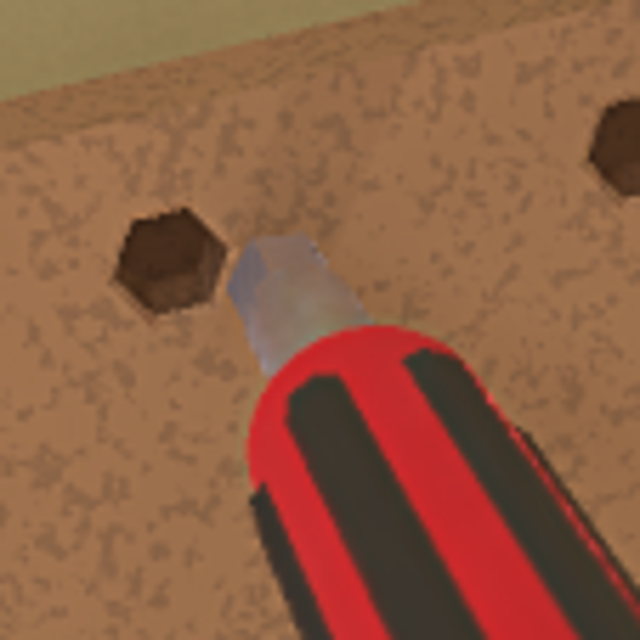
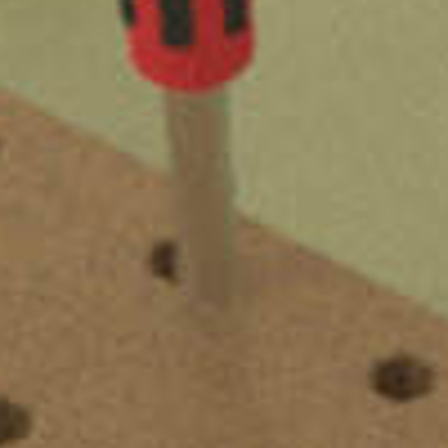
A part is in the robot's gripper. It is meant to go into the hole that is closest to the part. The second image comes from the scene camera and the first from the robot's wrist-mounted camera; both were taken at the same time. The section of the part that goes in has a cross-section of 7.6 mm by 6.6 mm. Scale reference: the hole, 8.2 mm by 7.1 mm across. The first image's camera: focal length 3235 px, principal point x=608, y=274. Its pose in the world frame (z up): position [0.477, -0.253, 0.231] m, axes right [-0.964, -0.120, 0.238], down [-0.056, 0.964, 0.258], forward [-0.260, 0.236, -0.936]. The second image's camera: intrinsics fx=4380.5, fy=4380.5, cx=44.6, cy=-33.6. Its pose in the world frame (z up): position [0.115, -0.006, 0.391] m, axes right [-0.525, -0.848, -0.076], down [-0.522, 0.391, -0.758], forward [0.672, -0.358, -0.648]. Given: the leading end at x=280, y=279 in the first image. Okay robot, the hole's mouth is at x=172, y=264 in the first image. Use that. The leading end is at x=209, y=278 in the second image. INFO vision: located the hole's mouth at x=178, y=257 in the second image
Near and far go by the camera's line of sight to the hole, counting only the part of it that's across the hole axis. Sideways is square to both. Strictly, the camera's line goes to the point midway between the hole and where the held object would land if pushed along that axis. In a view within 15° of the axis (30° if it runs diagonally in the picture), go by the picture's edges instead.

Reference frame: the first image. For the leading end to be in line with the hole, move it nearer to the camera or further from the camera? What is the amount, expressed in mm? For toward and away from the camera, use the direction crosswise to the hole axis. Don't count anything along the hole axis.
4 mm nearer
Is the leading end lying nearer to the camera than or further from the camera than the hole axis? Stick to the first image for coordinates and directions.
Further
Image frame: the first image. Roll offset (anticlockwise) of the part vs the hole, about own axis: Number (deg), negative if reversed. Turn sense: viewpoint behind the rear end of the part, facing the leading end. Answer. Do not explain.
-8.9
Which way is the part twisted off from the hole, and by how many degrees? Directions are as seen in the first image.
Clockwise, 8.9°
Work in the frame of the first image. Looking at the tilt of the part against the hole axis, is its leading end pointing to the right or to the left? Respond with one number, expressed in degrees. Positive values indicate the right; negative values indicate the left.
0.0
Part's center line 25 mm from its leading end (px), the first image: x=338, y=384
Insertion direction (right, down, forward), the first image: [-0.24, -0.26, 0.94]
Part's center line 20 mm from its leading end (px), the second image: x=200, y=157
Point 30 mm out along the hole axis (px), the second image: x=163, y=75
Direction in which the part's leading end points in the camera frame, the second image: [0.08, 0.76, 0.65]
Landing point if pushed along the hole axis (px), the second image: x=210, y=291
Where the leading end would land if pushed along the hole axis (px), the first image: x=276, y=271
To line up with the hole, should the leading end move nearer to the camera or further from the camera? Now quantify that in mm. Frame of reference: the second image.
6 mm further
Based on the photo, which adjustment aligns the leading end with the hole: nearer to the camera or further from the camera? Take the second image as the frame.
Further
